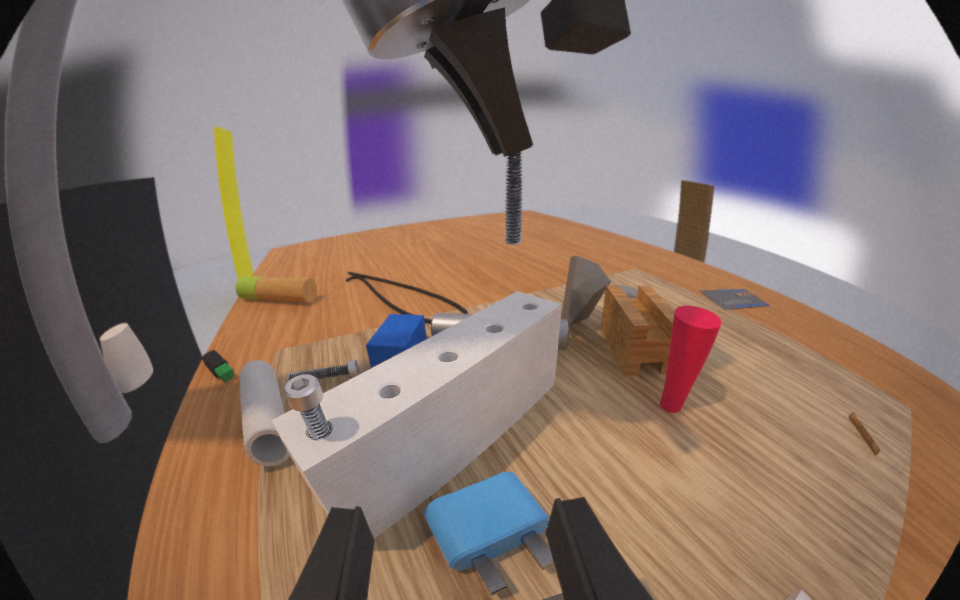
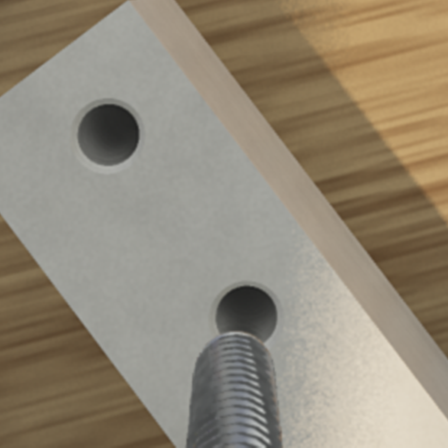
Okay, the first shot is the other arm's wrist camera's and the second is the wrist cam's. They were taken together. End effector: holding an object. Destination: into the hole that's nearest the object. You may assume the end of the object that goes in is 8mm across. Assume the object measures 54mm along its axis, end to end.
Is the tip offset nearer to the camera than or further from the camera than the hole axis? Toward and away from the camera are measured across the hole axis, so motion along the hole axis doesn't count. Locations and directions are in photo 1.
Further
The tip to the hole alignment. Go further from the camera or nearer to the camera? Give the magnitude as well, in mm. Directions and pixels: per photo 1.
Nearer, 2.9 mm
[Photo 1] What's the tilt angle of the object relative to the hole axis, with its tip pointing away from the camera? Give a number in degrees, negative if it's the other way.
2
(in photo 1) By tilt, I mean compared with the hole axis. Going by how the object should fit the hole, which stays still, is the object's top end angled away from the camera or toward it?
The top end is angled 2 degrees toward the camera.
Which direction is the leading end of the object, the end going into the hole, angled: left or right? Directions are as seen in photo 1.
left
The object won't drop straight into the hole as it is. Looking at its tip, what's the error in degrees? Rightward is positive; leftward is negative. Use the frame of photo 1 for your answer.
-2°
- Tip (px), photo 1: (513, 242)
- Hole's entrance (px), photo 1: (493, 327)
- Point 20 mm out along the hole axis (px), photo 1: (493, 291)
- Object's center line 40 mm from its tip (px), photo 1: (514, 156)
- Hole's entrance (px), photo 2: (246, 319)
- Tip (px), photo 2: (234, 371)
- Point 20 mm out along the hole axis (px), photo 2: (243, 377)
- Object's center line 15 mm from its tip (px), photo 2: (234, 442)
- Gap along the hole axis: 43.1 mm
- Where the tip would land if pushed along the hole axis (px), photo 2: (244, 247)
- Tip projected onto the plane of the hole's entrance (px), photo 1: (512, 324)
